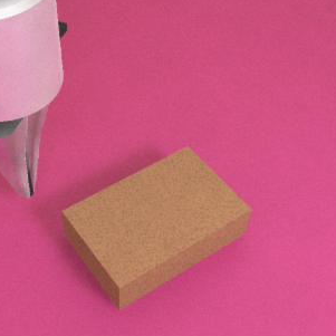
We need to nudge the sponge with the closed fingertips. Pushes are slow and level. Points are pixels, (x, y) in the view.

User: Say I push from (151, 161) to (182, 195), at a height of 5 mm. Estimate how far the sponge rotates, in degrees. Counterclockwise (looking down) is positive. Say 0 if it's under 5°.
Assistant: -21
